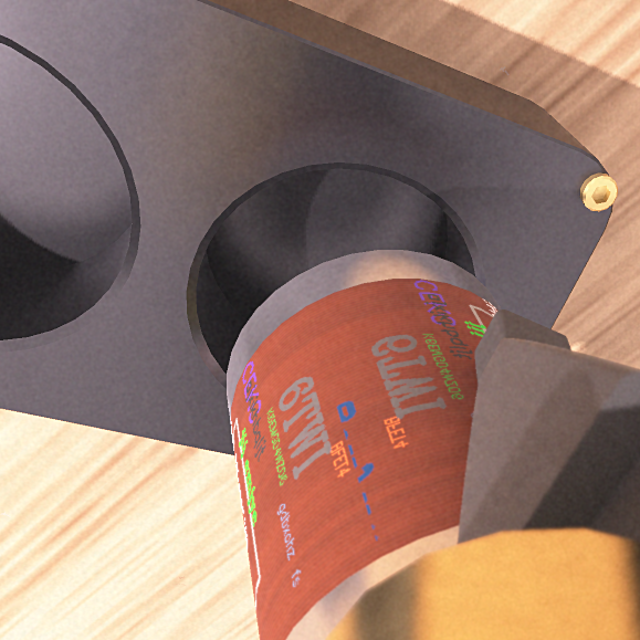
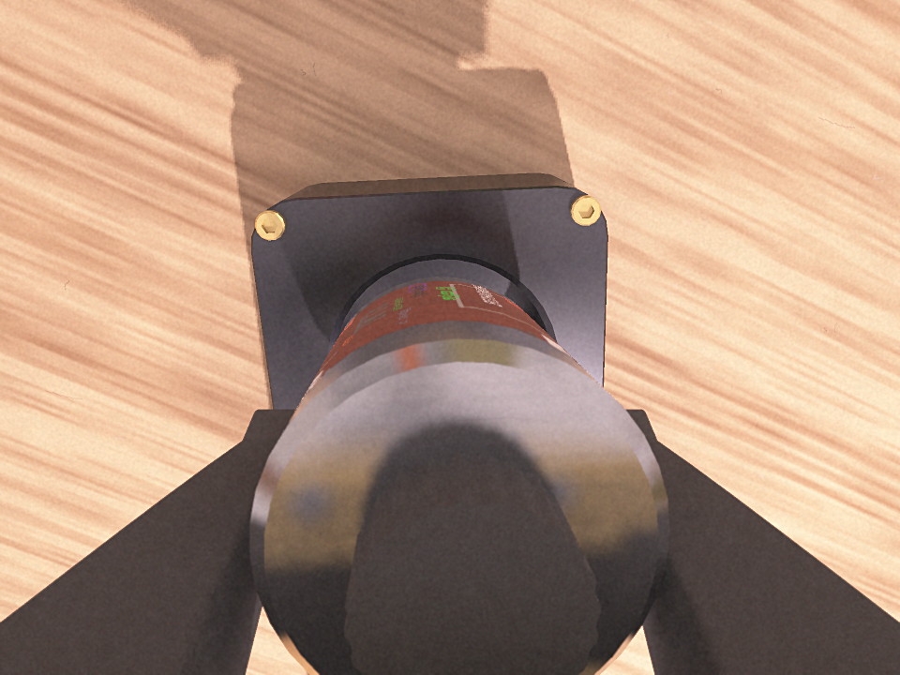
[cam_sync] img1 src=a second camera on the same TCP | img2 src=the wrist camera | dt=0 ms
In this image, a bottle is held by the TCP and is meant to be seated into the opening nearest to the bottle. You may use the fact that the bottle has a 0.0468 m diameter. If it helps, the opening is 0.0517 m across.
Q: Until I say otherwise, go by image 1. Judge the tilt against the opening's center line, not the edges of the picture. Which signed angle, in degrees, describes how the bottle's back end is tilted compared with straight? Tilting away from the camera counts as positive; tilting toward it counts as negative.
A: +6°
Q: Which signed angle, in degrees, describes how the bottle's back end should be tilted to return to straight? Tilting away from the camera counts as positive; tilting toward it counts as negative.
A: -6°
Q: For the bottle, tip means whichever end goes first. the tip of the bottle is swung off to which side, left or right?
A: left
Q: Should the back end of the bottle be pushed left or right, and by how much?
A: Left, 5°
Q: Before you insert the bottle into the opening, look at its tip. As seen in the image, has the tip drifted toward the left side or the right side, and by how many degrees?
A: The left side, 5 degrees
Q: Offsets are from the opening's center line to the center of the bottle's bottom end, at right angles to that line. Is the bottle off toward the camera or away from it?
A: away
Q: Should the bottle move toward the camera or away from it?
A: toward
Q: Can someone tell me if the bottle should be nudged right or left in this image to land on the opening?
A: It should be nudged left.
